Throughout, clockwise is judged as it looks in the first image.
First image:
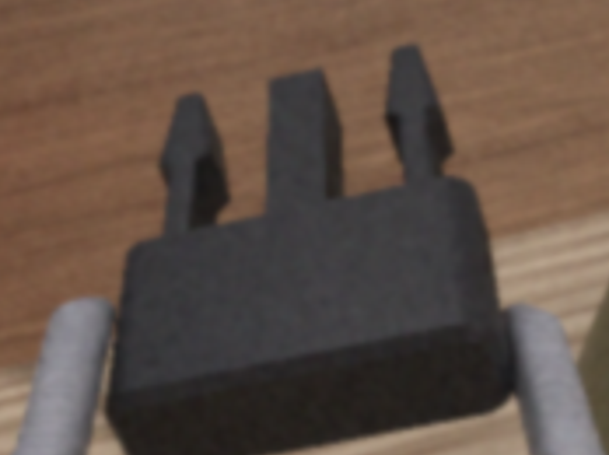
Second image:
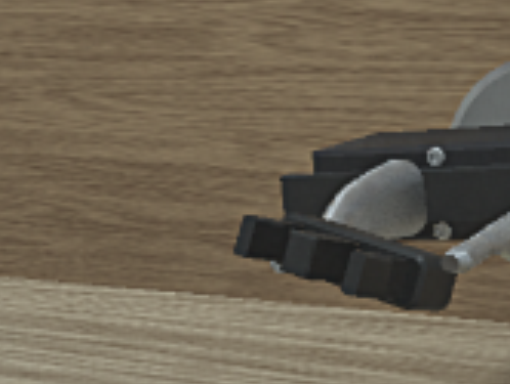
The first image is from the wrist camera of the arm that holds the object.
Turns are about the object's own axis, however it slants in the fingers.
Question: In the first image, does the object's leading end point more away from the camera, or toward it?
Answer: Away
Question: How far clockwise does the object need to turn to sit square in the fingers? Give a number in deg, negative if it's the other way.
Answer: 17
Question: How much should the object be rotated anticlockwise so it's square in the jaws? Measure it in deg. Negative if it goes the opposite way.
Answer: -17
